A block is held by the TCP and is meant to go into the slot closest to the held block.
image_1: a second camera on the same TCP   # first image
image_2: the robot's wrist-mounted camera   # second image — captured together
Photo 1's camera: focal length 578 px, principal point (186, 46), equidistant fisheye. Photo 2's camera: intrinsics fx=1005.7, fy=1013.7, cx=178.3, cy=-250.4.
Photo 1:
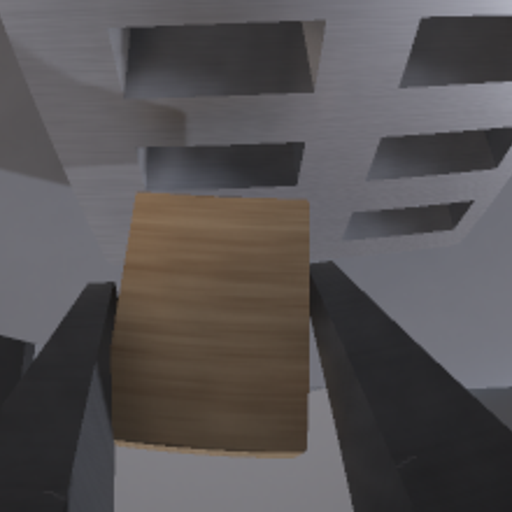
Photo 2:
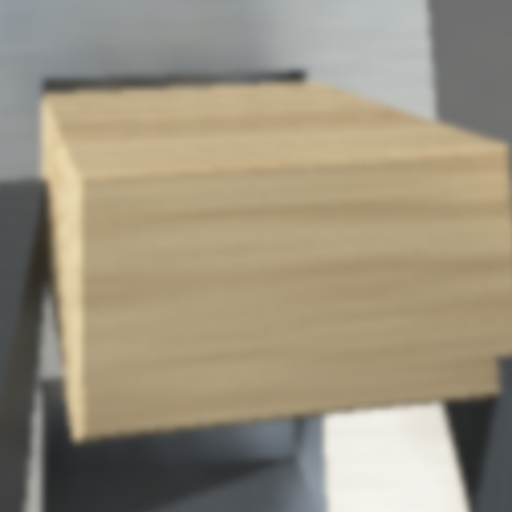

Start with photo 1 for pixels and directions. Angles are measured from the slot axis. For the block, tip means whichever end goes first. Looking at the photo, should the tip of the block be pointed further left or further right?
It should be pointed further left.
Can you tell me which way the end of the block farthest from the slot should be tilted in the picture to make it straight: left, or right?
Right
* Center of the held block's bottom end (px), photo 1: (222, 215)
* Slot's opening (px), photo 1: (220, 168)
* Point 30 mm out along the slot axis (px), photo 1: (225, 313)
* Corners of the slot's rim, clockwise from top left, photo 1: (135, 147), (305, 141), (297, 185), (145, 190)
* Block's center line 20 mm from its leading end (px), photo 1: (214, 315)
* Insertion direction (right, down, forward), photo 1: [0.01, -0.73, 0.68]
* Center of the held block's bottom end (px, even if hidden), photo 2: (186, 164)
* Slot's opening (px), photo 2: (177, 149)
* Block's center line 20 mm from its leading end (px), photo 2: (226, 205)
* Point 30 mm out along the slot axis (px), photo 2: (206, 201)
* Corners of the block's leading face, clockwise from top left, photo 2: (47, 98), (314, 86), (321, 229), (46, 249)
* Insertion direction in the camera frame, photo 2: [-0.09, 0.23, 0.97]
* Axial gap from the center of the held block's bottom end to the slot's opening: 10.5 mm
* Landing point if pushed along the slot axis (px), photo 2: (177, 149)
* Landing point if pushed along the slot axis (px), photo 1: (220, 168)
